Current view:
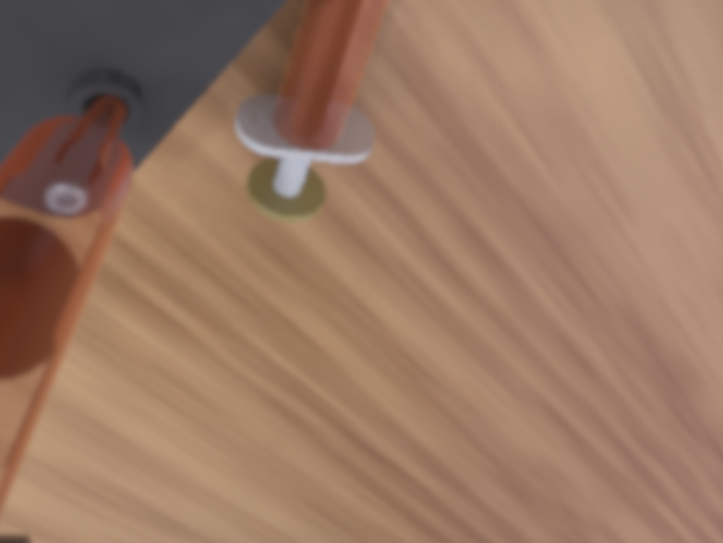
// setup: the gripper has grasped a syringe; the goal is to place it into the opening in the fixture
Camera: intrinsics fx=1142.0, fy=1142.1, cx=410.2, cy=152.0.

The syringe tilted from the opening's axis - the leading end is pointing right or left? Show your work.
Leading end at [109, 111]
50 mm back along its center line: [17, 268]
If it were straight, that would be at [92, 496]
The difference has a component of 80.2 px left
At about 12.51 px/mm, that's 80.2 / 12.51 = 6.4 mm
Its rear end leans asin(6.4 / 50) = 7° that way, so its leading end points right
=> right

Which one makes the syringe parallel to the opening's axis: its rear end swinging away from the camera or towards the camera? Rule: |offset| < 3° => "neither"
away

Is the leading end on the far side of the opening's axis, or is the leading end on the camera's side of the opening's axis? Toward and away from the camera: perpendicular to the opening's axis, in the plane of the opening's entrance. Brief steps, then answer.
Leading end at [109, 111], opening at [105, 111]
Gap along the axis ≈ 1.1 mm
Pushed straight in, it lands at [109, 104]
Its miss has a component of 6.4 px towards the camera
Scale that way ≈ 6.04 px/mm
Offset = 6.4 / 6.04 = 1.1 mm
=> camera's side

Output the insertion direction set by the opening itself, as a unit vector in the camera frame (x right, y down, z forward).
[-0.15, -0.71, 0.68]

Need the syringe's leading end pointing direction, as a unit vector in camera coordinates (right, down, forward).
[-0.11, -0.28, 0.95]
